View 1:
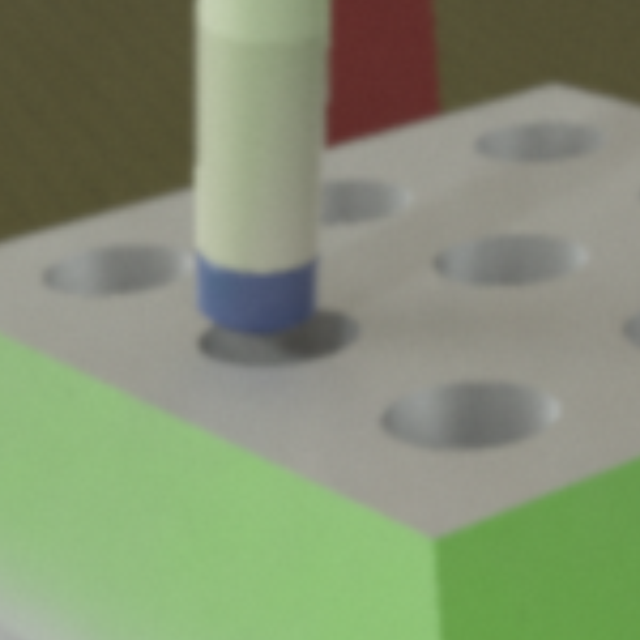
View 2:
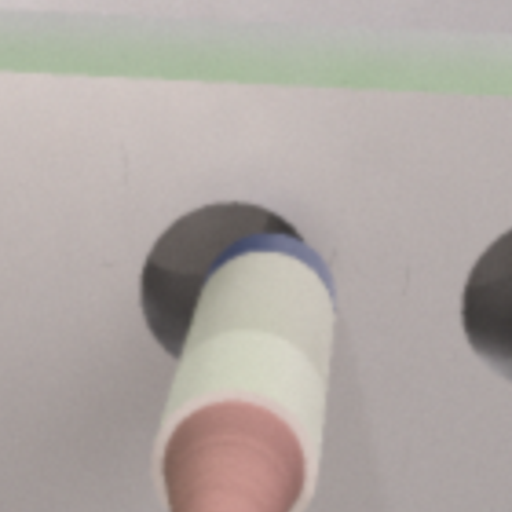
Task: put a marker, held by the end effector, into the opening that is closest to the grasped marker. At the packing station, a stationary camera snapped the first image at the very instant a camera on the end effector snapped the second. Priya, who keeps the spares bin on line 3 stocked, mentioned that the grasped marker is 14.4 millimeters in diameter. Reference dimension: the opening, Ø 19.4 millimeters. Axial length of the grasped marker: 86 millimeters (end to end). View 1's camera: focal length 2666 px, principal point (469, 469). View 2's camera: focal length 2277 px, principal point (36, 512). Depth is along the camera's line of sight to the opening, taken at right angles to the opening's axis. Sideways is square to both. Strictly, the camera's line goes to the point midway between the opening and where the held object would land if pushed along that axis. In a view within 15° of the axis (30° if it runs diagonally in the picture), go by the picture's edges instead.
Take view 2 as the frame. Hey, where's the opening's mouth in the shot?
(228, 289)
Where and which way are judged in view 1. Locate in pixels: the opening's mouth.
(279, 336)
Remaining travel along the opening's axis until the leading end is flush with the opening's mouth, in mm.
2.3 mm
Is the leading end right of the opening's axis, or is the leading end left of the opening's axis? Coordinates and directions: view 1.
Left
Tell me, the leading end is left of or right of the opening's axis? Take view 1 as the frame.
Left
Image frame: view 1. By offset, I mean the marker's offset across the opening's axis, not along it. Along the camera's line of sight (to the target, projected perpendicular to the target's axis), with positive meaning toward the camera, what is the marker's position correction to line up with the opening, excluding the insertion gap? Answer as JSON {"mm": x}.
{"mm": 3.5}
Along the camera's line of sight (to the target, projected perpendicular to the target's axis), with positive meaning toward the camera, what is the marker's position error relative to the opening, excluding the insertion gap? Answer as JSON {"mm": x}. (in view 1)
{"mm": -3.5}
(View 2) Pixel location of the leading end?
(269, 295)
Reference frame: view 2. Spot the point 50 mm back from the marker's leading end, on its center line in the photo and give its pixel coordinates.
(237, 452)
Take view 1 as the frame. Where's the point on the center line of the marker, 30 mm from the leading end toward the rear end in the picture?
(262, 73)
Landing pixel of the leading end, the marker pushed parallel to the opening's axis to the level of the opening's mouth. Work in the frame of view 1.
(258, 327)
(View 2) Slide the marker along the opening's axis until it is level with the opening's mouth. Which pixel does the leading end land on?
(267, 289)
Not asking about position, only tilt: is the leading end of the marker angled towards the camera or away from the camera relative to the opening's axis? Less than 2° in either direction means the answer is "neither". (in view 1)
Away
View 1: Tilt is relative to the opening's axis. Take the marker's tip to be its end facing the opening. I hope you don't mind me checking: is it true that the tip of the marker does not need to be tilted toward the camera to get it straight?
No
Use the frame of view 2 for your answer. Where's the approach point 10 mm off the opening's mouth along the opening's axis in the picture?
(238, 314)
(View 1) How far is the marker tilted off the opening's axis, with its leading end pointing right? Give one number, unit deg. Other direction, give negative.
-6
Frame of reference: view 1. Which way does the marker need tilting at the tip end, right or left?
Right
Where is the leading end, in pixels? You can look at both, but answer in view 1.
(256, 310)
